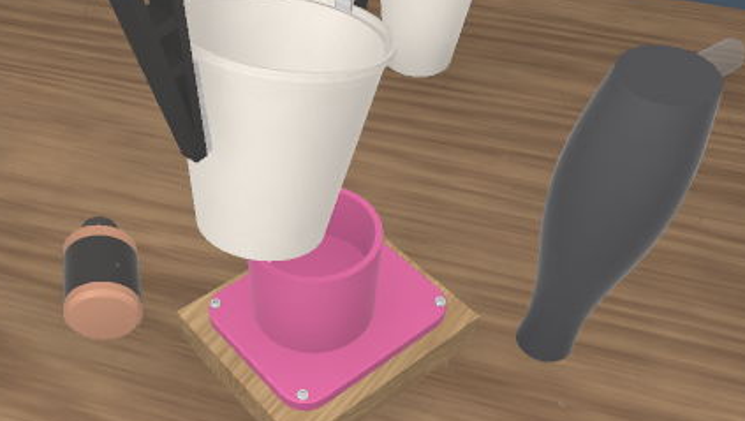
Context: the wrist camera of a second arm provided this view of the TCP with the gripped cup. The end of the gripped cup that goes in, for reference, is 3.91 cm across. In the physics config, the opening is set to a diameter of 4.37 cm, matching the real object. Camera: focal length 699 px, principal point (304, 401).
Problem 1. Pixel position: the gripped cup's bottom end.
(261, 222)
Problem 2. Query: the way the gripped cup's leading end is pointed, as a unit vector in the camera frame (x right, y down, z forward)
[-0.13, 0.68, 0.72]
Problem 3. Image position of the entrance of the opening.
(313, 230)
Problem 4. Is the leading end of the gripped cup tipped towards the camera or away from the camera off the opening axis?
towards
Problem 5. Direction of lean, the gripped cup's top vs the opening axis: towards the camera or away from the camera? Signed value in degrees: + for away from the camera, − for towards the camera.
11
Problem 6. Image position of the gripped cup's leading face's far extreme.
(260, 189)
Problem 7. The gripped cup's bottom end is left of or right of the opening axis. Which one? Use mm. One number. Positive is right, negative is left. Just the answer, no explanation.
-17.1
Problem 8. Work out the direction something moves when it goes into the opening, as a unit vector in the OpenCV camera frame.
[0.01, 0.53, 0.85]
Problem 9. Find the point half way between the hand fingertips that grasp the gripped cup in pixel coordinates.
(277, 92)
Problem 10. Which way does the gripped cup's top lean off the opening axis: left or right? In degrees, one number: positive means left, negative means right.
-8
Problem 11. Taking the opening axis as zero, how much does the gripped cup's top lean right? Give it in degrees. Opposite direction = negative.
8
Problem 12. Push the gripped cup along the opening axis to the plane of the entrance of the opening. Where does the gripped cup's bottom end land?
(265, 277)
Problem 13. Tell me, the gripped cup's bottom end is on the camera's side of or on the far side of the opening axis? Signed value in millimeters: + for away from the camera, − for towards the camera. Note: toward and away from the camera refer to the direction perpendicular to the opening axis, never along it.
-21.5
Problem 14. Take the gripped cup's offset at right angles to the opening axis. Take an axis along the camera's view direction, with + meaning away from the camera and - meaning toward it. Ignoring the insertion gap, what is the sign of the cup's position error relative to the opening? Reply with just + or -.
-
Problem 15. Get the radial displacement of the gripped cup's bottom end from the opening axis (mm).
27.5
